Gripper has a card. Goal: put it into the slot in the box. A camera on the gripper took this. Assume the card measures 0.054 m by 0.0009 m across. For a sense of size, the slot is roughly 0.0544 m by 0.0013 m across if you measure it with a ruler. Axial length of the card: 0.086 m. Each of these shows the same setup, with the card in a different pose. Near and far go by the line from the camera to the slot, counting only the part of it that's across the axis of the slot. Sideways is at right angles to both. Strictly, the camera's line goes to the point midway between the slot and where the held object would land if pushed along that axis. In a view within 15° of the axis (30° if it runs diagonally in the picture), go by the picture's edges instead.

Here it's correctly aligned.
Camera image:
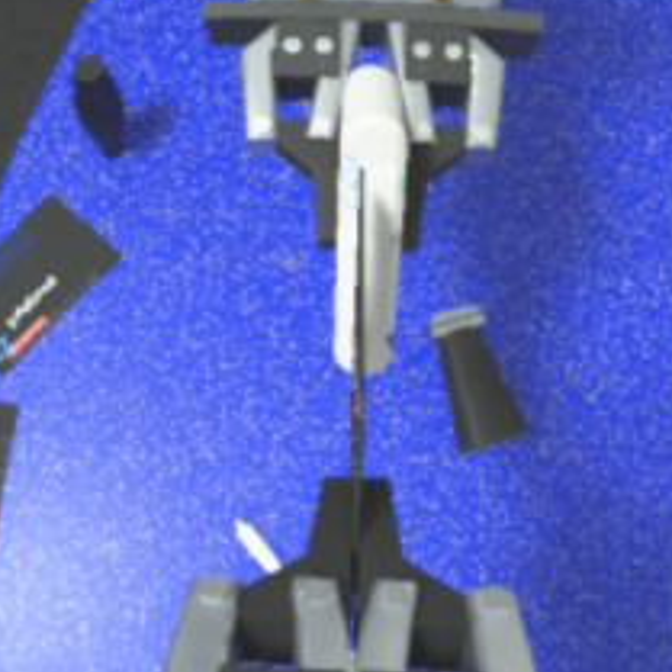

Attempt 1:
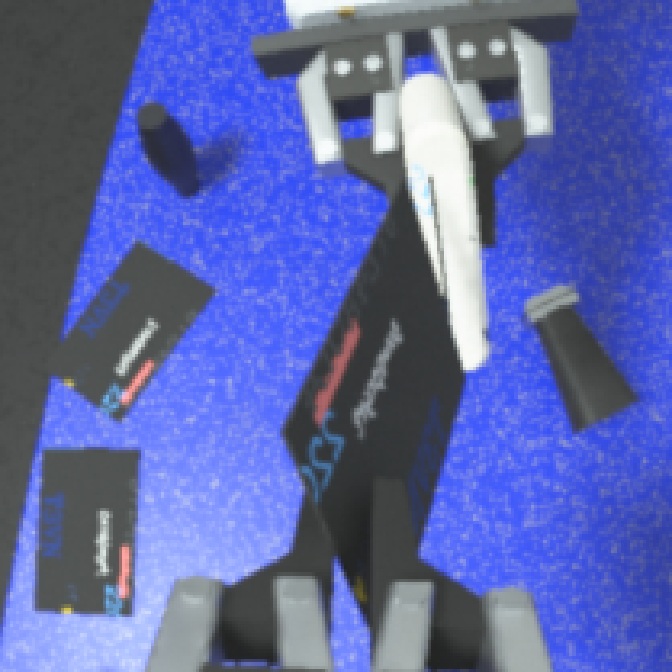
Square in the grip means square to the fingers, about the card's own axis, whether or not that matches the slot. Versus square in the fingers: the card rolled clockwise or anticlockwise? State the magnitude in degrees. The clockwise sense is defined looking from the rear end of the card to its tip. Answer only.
20° anticlockwise

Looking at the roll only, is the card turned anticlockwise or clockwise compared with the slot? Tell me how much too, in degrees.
8° anticlockwise

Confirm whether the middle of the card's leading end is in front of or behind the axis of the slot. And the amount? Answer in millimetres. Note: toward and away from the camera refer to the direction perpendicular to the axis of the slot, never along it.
7 mm in front
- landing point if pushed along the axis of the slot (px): [433, 250]

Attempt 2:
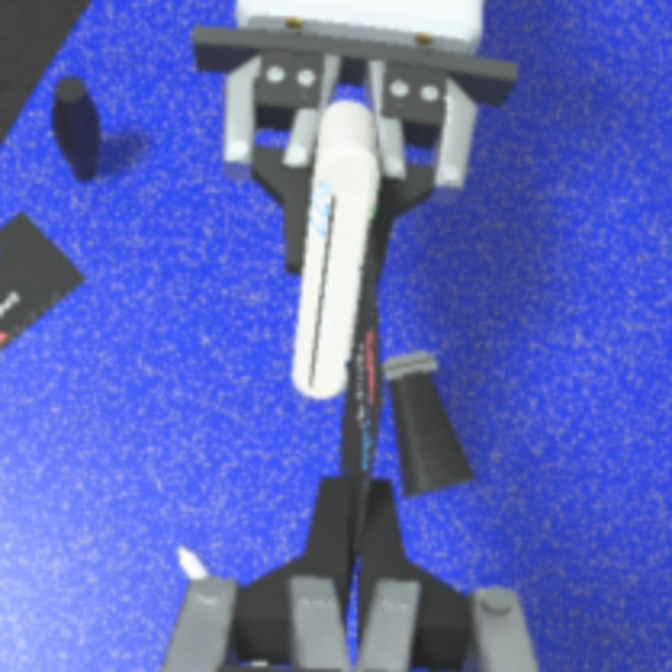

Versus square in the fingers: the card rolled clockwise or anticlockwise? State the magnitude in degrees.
5° clockwise

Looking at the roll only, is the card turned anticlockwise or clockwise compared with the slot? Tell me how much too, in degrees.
0°

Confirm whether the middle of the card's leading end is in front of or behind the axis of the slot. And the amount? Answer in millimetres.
2 mm behind
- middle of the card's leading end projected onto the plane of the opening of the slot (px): [355, 307]

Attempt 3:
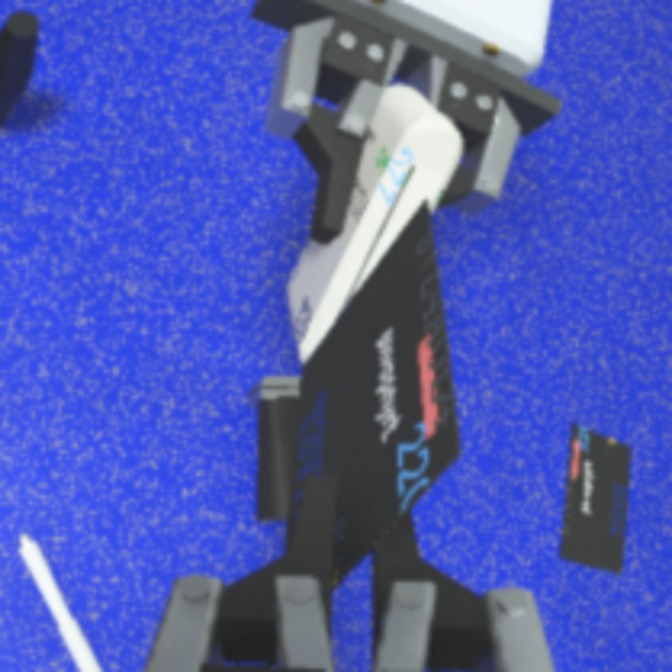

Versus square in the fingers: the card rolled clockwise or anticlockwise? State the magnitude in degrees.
30° clockwise

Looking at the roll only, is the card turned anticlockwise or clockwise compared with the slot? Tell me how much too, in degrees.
6° clockwise

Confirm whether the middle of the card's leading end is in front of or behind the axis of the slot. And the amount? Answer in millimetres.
2 mm behind
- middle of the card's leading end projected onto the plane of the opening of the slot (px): [357, 278]

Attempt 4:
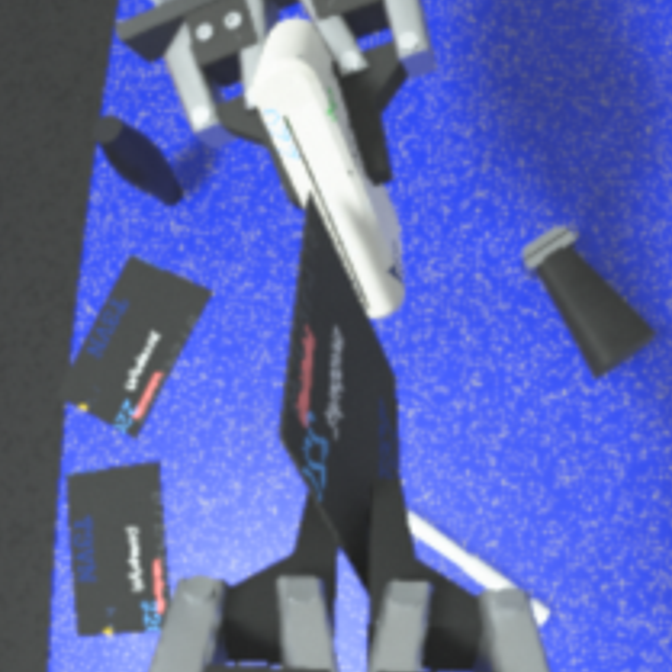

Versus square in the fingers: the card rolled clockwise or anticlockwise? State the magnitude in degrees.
24° anticlockwise

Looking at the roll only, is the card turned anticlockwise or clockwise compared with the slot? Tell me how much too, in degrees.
1° anticlockwise

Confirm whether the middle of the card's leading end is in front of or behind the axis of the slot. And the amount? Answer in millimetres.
14 mm behind
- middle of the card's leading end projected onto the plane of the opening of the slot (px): [355, 270]

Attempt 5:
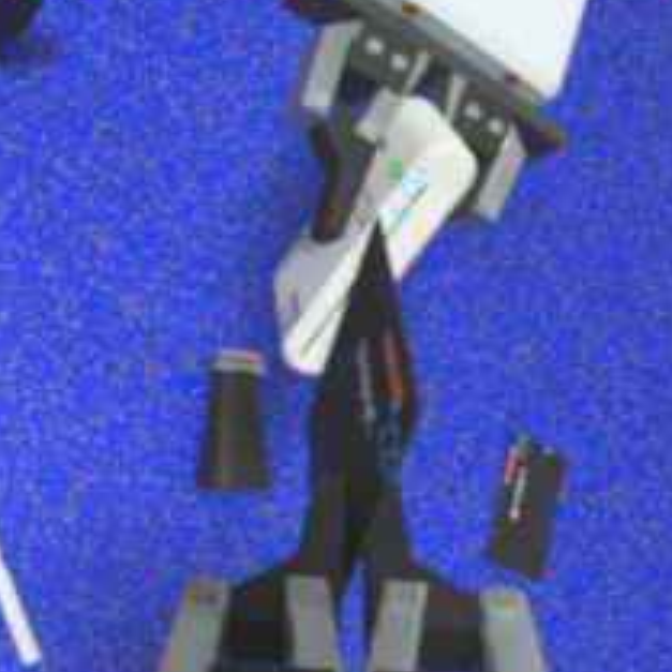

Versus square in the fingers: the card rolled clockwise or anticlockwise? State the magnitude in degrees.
16° clockwise

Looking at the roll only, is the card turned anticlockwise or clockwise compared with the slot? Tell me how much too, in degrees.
16° anticlockwise

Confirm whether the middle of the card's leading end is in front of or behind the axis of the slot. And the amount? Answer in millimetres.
6 mm behind
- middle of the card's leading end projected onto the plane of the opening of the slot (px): [338, 304]

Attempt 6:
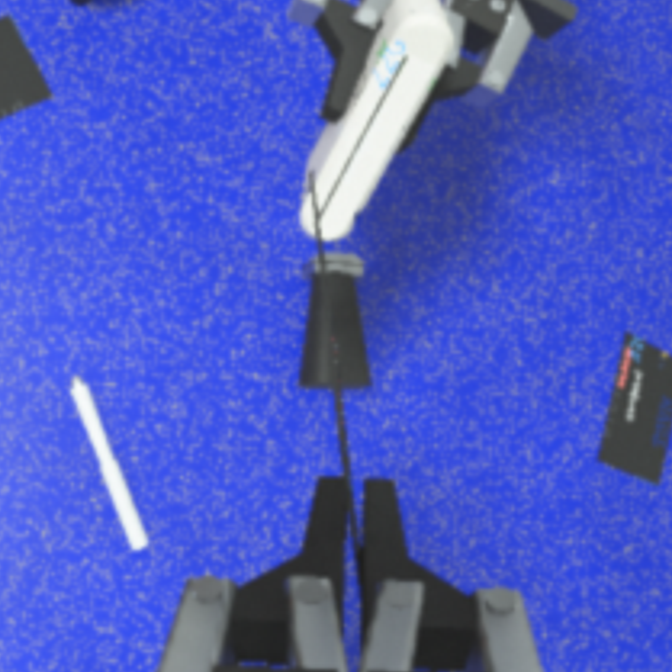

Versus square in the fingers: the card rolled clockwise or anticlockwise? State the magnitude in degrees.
7° anticlockwise

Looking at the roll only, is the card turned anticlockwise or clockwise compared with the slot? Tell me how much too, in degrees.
32° anticlockwise

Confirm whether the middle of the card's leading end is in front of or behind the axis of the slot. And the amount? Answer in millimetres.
17 mm behind
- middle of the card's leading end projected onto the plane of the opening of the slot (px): [330, 200]

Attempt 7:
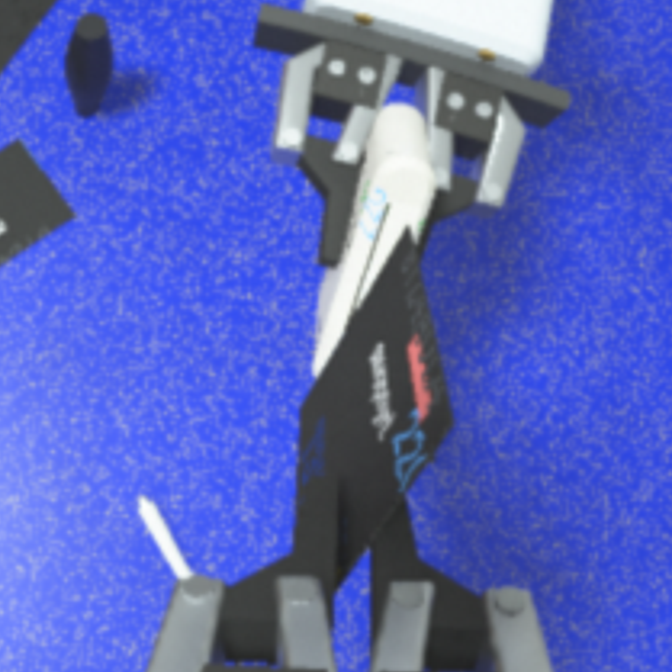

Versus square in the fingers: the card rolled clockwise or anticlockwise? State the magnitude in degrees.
26° clockwise

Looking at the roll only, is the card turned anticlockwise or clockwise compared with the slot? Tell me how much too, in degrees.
12° clockwise

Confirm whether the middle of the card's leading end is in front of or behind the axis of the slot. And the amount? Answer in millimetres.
2 mm in front
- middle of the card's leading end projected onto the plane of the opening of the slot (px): [352, 289]
